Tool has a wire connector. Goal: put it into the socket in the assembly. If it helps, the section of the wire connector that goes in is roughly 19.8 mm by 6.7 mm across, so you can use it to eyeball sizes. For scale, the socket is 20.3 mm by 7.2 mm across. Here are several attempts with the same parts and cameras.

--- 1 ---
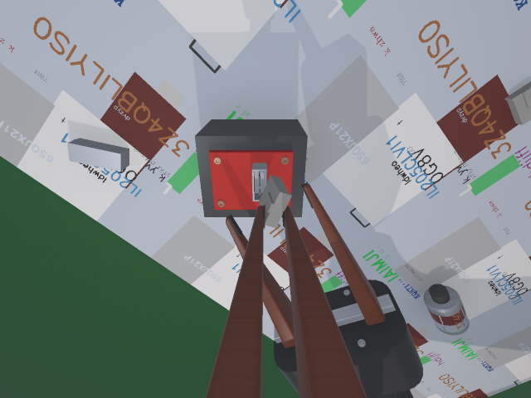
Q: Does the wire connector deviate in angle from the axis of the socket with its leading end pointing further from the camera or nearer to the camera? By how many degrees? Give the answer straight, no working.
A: 0°

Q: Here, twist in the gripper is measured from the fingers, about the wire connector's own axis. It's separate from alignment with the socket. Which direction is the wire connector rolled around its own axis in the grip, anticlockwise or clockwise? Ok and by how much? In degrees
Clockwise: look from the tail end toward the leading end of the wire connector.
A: Clockwise, 23°

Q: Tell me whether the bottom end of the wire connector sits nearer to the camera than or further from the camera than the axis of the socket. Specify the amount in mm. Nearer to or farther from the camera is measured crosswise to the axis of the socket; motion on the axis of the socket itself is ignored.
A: Further, 0.9 mm

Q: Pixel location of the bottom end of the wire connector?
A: (269, 189)

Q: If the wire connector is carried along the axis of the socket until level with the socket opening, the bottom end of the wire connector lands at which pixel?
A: (269, 187)

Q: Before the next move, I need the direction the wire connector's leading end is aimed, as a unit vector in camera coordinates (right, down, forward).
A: [-0.16, -0.45, 0.88]

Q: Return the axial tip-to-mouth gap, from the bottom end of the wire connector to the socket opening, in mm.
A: 3.7 mm

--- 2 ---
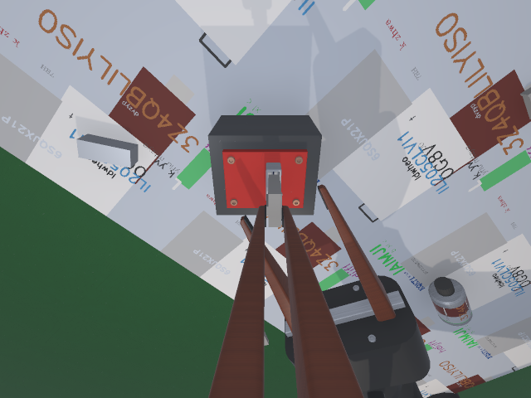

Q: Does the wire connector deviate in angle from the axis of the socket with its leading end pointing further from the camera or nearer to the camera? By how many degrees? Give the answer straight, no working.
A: 0°

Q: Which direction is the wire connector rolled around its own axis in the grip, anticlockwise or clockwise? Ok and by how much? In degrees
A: 0°

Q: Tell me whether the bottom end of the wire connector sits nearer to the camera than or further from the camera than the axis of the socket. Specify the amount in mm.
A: 0.0 mm

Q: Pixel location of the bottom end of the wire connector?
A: (273, 188)

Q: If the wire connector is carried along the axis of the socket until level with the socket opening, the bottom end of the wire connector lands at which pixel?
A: (273, 186)

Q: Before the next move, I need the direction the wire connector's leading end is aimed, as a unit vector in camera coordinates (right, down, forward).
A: [0.00, -0.49, 0.87]

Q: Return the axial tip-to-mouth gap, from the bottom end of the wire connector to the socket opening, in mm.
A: 3.4 mm
